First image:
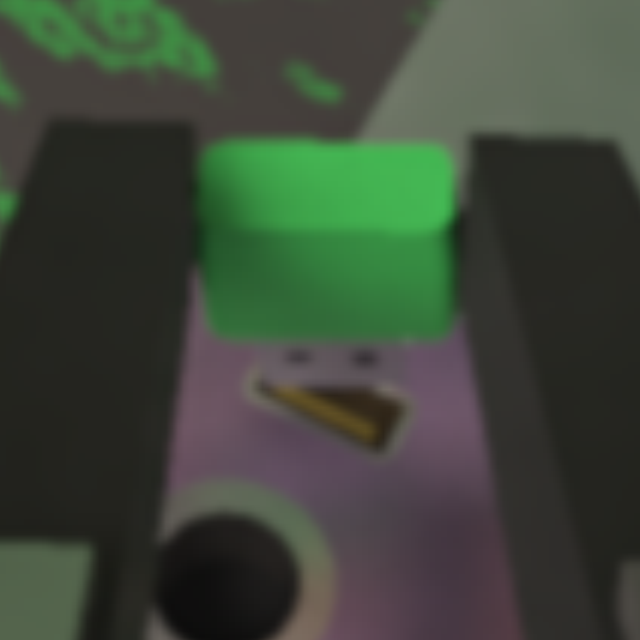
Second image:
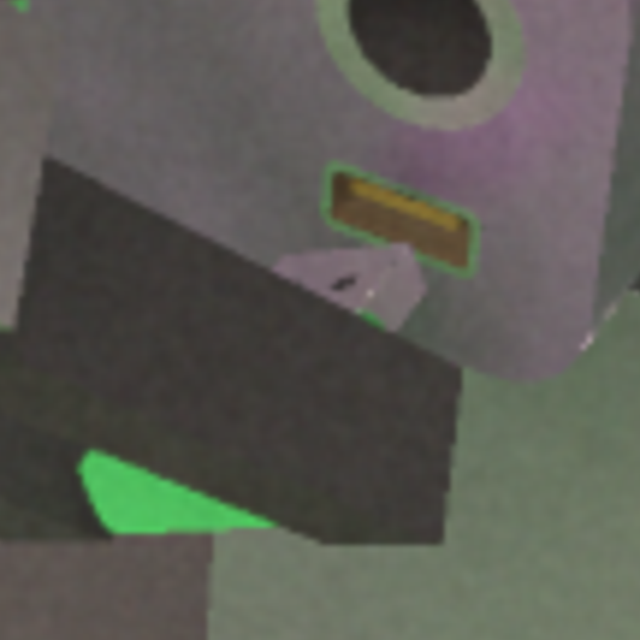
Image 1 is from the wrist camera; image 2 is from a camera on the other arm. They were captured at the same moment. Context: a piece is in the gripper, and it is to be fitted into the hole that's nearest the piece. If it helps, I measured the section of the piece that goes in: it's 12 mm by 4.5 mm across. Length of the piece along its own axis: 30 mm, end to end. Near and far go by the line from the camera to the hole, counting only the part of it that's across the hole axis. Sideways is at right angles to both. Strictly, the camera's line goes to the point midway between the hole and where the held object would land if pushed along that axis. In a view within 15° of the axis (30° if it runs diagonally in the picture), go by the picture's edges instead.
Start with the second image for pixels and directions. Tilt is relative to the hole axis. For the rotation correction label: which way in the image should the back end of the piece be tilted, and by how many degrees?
Left, 2.4°
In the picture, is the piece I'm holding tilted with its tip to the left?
Yes
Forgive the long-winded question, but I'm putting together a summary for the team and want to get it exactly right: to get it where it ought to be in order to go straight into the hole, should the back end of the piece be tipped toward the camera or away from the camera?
Away
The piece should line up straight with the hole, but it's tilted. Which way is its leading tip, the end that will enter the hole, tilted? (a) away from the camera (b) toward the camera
a
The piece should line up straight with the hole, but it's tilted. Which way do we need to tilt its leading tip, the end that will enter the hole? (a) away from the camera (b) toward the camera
b
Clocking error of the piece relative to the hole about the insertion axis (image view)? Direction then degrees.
CCW 26.5 deg
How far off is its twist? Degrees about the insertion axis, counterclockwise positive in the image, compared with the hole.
+26.5
